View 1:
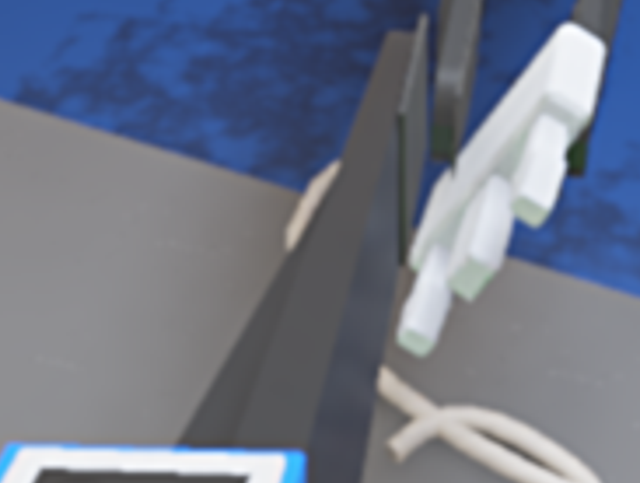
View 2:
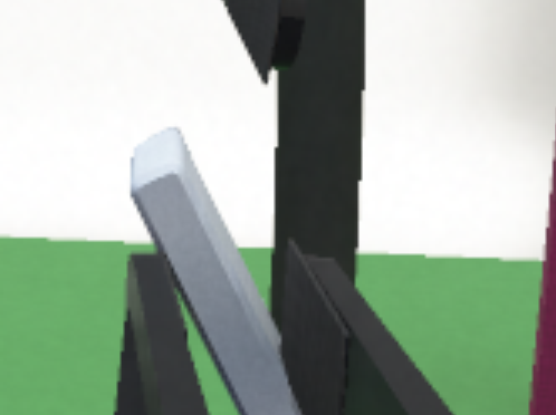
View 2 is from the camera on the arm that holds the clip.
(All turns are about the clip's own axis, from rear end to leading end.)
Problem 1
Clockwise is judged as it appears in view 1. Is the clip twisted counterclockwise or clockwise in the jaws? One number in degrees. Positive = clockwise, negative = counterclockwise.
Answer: 28

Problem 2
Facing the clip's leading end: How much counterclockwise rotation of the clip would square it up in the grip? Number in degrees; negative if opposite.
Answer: 28

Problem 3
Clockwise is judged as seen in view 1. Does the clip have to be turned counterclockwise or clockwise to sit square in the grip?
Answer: Counterclockwise
